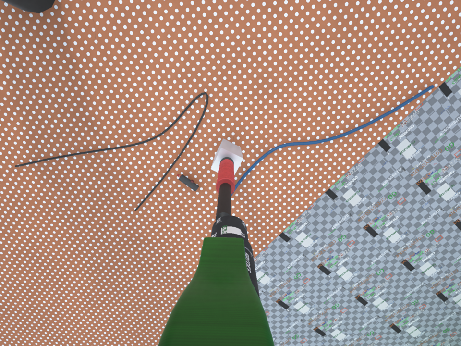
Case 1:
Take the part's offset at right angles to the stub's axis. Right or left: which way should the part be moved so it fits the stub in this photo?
left

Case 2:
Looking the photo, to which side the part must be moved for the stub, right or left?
Left
